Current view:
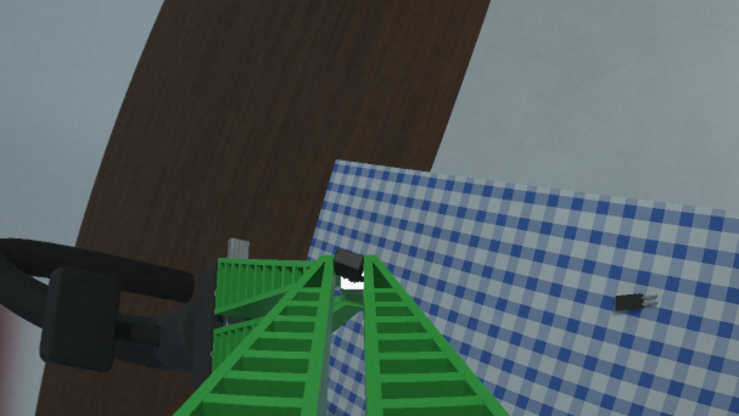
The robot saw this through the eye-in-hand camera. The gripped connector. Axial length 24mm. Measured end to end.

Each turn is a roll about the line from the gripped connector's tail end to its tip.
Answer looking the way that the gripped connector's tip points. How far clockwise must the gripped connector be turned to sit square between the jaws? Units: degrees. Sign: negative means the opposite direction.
-20
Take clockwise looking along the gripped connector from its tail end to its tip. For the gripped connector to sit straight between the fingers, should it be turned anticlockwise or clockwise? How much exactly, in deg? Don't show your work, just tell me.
anticlockwise, 20 deg
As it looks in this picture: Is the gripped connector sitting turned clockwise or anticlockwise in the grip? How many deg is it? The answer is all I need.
clockwise, 20 deg
